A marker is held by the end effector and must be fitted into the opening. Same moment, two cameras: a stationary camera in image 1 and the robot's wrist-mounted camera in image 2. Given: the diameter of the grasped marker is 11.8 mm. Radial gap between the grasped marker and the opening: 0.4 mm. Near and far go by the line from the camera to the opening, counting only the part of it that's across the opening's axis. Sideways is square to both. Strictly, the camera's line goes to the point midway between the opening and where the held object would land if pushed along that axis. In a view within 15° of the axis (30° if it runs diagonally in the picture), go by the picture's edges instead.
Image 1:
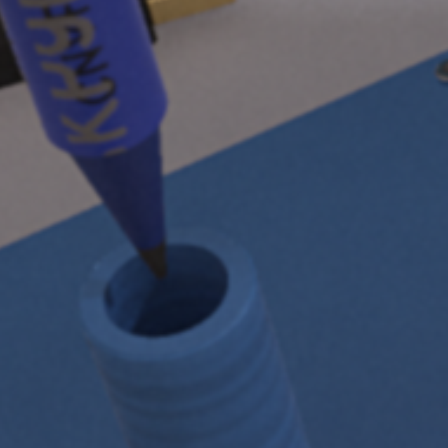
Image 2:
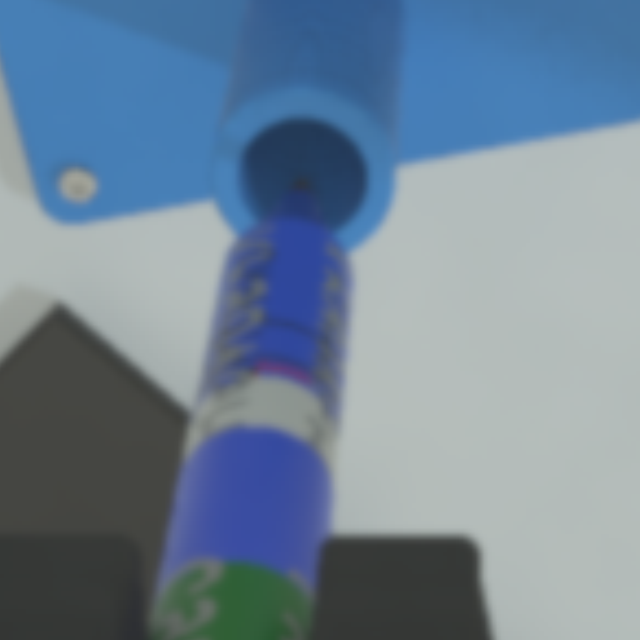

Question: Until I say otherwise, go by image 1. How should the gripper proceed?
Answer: It's lined up and straight, so push it straight in.
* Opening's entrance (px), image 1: [166, 290]
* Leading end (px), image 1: [161, 275]
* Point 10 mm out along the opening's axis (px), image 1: [142, 220]
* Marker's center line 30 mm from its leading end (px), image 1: [84, 50]
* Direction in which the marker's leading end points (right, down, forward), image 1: [0.10, 0.67, 0.74]
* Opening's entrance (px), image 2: [302, 179]
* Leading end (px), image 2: [301, 183]
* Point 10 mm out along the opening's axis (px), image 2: [296, 219]
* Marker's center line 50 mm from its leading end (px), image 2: [266, 423]
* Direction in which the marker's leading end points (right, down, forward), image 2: [0.00, -0.41, 0.91]
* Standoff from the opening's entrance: 1.9 mm
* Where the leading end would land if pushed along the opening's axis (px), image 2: [302, 176]
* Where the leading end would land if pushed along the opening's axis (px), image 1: [165, 288]
